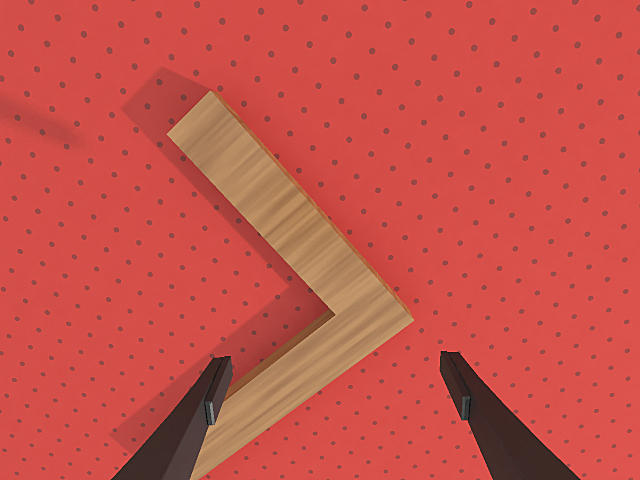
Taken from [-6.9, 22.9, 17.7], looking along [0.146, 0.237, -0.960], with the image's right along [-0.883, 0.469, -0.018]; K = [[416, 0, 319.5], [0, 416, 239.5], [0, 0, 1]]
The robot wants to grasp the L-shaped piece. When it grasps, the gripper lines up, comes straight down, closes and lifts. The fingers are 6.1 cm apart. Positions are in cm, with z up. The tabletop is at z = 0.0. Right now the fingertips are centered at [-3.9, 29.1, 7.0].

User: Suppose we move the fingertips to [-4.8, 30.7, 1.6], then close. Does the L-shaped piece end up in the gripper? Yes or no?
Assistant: No

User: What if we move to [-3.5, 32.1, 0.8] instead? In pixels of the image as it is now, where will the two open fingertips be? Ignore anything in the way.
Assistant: [289, 345] and [423, 342]
